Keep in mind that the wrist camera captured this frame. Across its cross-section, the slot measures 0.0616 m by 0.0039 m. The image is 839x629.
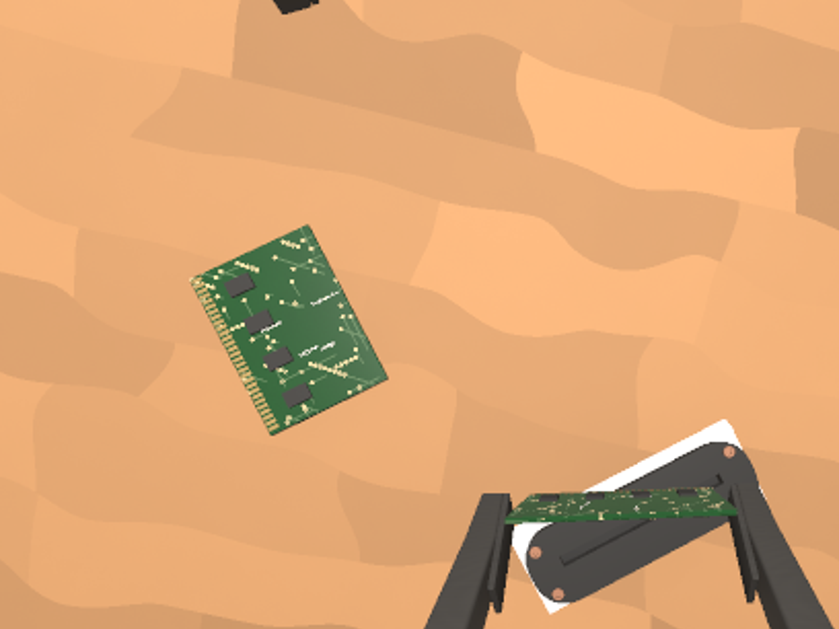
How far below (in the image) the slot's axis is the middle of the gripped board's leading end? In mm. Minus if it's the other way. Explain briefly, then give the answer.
Leading end at [620, 492], slot at [642, 519]
Gap along the axis ≈ 4.5 mm
Pushed straight in, it lands at [618, 491]
Its miss has a component of 28.4 px toward the top of the picture
Scale that way ≈ 2.93 px/mm
Offset = 28.4 / 2.93 = 9.7 mm
Final answer: -9.7
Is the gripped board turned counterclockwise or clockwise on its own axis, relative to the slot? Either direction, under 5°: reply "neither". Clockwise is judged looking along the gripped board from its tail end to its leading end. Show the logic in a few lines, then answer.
Across its leading end, its midline runs from [533, 496] to [707, 489]
Matched to the slot, that would run from [543, 531] to [698, 453]
So it's rolled about 25° clockwise
Final answer: clockwise
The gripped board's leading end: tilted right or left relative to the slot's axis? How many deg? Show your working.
Leading end at [620, 492]
30 mm back along its center line: [620, 507]
If it were straight, that would be at [632, 502]
The difference has a component of 11.2 px left
At about 3.56 px/mm, that's 11.2 / 3.56 = 3.1 mm
Its tail end leans asin(3.1 / 30) = 6° that way, so its leading end points right
Final answer: right, 6°
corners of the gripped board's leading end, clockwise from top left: [533, 493], [707, 487], [707, 491], [533, 498]
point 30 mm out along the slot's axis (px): [657, 533]
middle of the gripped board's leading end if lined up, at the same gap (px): [644, 521]
